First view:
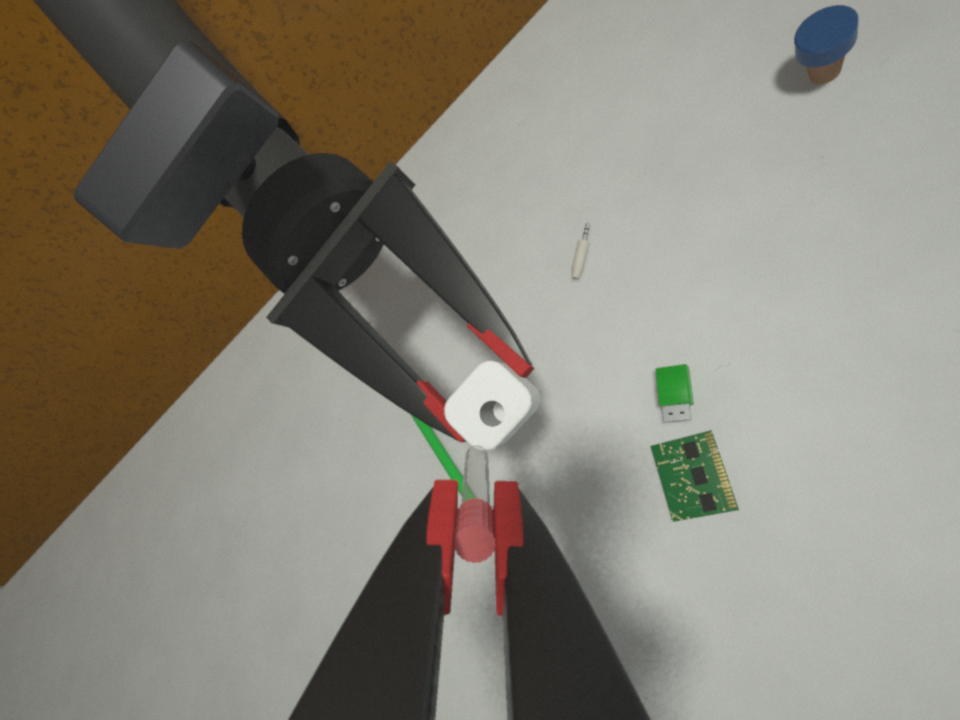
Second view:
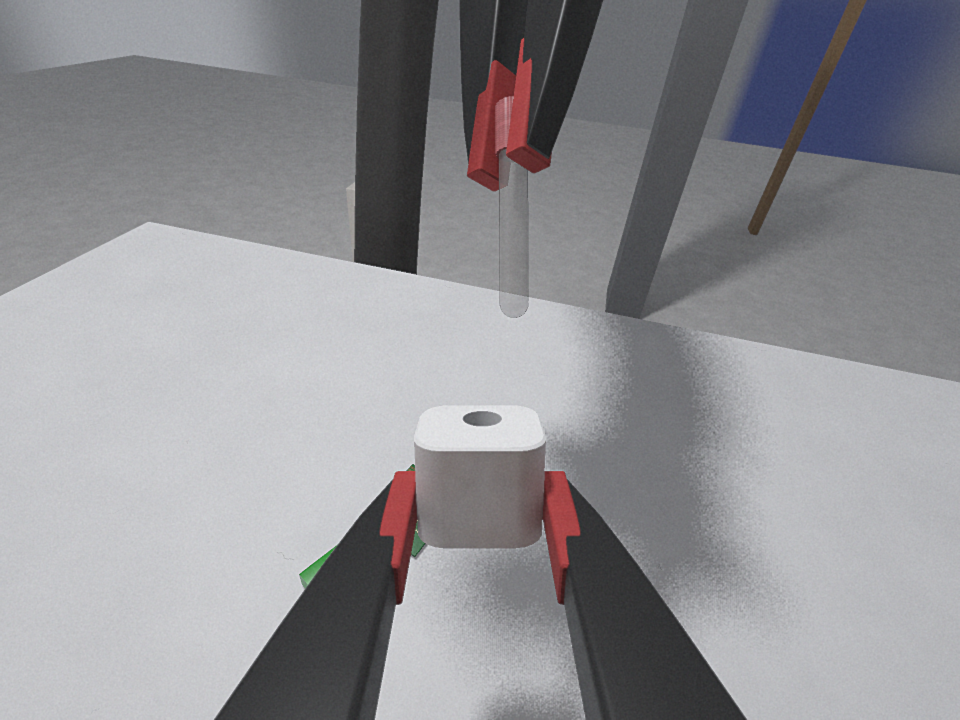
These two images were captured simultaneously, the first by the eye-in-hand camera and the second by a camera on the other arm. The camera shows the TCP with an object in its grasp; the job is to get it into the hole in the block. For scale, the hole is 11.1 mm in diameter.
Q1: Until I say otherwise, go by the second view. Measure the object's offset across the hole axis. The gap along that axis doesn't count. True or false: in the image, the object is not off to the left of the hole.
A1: True
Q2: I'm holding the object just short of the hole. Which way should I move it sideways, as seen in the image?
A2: Left.
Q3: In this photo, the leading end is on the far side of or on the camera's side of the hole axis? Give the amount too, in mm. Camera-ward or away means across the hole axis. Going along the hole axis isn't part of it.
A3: Far side, 9.4 mm
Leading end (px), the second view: (514, 317)
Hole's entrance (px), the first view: (492, 413)
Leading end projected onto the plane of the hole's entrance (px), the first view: (493, 444)
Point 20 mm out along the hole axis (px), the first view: (480, 416)
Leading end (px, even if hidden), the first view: (476, 452)
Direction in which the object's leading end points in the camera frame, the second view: [0.00, 1.00, -0.05]
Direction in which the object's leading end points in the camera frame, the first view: [0.00, -0.18, 0.98]
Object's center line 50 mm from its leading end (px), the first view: (475, 520)
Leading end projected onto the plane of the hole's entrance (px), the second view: (512, 406)
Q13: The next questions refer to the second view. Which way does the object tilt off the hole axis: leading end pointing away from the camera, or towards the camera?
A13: Towards
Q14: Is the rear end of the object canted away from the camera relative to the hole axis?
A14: Yes
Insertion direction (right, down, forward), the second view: [0.00, 0.96, 0.28]
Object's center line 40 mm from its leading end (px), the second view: (513, 178)
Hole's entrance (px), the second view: (482, 418)
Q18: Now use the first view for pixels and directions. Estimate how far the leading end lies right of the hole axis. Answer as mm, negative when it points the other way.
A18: 0.5
